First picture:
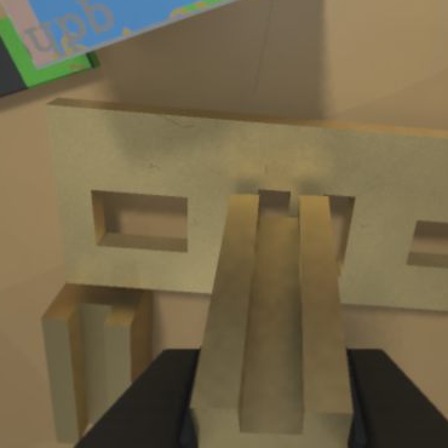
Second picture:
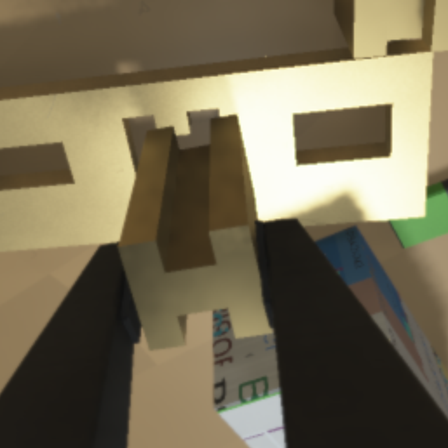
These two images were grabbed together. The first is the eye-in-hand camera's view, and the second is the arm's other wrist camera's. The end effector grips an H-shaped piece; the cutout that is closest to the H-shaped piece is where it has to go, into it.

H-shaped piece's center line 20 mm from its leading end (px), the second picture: (200, 204)
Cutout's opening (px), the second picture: (177, 152)
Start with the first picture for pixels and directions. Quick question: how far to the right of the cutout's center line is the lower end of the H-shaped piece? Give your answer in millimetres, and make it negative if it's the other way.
-6
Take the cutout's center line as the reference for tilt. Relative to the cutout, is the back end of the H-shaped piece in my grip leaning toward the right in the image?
No
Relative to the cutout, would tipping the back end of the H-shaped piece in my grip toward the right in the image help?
Yes
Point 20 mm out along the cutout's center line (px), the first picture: (306, 285)
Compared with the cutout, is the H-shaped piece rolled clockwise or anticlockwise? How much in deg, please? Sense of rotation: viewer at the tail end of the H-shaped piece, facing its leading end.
5° anticlockwise
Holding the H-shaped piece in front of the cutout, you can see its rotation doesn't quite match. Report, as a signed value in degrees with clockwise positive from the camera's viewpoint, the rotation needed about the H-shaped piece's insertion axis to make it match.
+5 degrees
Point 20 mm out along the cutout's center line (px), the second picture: (173, 205)
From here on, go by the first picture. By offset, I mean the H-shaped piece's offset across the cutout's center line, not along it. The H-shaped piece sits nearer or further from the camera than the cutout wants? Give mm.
Nearer, 3 mm.
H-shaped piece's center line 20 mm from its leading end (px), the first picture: (276, 296)
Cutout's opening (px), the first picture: (301, 234)
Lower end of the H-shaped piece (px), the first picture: (279, 231)
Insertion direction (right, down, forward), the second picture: [0.04, -0.50, 0.87]
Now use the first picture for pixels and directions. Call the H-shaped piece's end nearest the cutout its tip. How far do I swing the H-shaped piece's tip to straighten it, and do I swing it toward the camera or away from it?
11°, away from the camera
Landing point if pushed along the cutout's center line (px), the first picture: (279, 225)
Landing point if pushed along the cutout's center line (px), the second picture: (201, 156)
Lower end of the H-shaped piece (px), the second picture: (201, 162)
